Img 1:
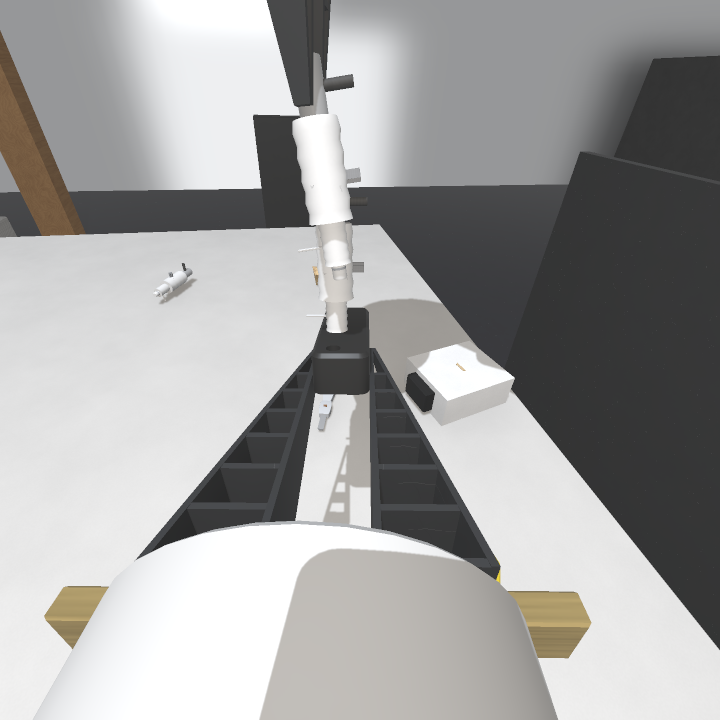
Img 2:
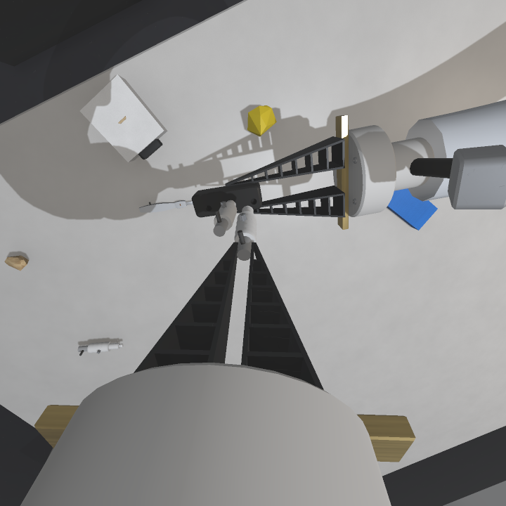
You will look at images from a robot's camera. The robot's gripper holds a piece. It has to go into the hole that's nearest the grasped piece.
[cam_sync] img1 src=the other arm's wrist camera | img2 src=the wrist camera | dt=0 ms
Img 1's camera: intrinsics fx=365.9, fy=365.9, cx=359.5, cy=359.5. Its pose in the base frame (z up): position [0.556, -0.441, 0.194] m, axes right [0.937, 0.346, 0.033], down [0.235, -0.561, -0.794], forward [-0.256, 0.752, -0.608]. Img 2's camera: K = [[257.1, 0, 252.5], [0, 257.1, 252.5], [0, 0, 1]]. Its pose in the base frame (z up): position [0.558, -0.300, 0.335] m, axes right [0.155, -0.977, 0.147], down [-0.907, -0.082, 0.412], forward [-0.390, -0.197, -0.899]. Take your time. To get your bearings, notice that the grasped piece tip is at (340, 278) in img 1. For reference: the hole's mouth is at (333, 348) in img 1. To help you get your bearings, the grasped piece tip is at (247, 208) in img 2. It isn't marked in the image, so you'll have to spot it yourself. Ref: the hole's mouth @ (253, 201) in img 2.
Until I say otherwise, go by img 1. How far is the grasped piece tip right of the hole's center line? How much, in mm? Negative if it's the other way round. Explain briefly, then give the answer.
Leading end at (340, 278), hole at (333, 348)
Gap along the axis ≈ 25.0 mm
Pushed straight in, it lands at (342, 345)
Its miss has a component of 9.1 px right
Scale that way ≈ 2.7 px/mm
Offset = 9.1 / 2.7 = 3.4 mm
=> +3.4
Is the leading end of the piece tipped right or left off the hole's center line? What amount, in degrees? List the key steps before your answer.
Leading end at (340, 278)
30 mm back along its center line: (325, 183)
If it were straight, that would be at (338, 182)
The difference has a component of 13.0 px left
At about 3.23 px/mm, that's 13.0 / 3.23 = 4.0 mm
Its tail end leans asin(4.0 / 30) = 8° that way, so its leading end points right
=> 8° right
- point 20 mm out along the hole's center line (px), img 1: (331, 294)
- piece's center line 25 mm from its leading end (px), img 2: (246, 224)
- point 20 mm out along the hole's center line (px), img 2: (252, 209)
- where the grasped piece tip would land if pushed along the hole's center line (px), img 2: (250, 198)
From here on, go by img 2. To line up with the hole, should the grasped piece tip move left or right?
right
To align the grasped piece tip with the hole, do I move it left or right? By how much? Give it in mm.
3.4 mm right
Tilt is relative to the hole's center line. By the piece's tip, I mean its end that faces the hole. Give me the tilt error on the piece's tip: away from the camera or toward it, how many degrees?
Toward the camera, 6°
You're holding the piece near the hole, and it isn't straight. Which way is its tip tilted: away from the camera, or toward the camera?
toward
